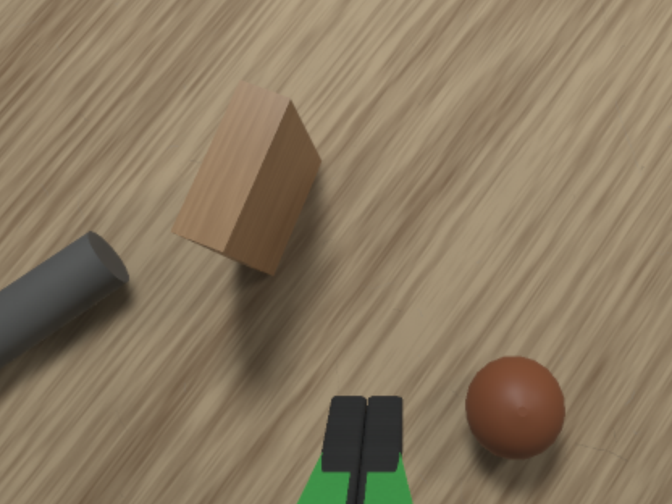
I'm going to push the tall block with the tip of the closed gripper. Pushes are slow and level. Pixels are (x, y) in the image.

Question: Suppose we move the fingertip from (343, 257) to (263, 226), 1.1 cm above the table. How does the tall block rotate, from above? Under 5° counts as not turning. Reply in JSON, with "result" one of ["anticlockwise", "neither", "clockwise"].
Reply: {"result": "clockwise"}
